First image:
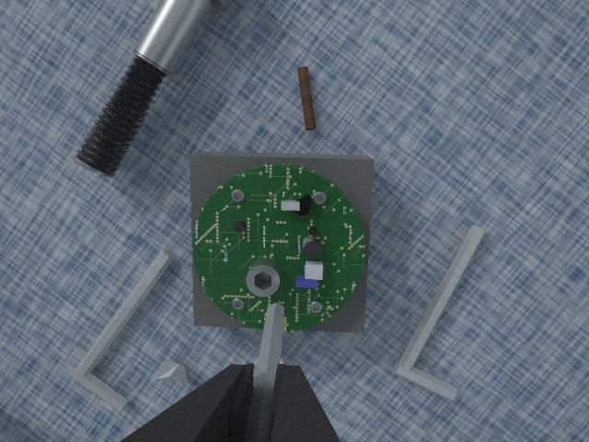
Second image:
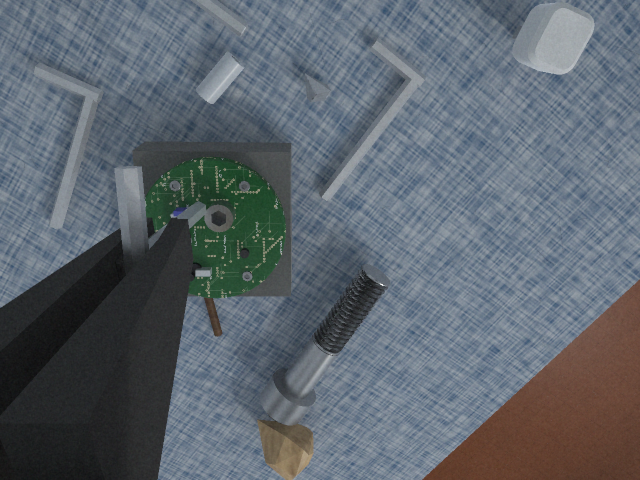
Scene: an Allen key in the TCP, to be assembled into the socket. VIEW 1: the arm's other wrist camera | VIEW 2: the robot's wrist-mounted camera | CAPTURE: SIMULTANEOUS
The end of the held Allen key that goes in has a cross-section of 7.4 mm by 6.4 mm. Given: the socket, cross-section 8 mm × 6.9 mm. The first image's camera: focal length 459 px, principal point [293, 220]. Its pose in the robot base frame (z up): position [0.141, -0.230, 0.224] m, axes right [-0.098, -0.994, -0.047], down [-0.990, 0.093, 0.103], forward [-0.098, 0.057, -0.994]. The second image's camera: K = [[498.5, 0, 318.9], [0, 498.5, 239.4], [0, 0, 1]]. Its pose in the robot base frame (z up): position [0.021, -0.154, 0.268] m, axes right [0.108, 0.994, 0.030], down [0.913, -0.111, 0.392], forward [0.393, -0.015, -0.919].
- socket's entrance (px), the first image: [262, 281]
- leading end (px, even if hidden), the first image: [276, 310]
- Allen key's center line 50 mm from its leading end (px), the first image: [265, 389]
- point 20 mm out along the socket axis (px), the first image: [256, 299]
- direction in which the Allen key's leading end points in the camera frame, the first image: [0.02, -0.25, 0.97]
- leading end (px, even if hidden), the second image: [199, 208]
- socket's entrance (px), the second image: [218, 218]
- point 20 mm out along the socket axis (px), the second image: [211, 230]
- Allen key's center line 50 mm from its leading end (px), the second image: [166, 236]
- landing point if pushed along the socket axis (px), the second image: [204, 203]
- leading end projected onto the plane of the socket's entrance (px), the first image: [278, 299]
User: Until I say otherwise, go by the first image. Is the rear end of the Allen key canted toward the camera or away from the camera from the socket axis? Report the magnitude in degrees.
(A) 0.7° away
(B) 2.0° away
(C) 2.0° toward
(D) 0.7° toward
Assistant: B
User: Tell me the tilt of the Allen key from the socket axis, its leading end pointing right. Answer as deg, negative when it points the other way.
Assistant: -2.4
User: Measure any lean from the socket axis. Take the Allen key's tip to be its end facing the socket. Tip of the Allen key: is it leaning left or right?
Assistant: Left.
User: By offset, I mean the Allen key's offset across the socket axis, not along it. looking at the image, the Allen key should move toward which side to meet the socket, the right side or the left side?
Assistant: the left side
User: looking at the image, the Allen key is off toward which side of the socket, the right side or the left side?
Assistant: the right side
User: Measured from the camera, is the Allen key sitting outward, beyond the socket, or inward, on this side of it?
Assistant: Outward
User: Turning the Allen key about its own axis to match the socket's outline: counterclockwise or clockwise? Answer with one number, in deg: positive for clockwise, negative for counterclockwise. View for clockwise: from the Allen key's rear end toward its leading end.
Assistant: 0.7
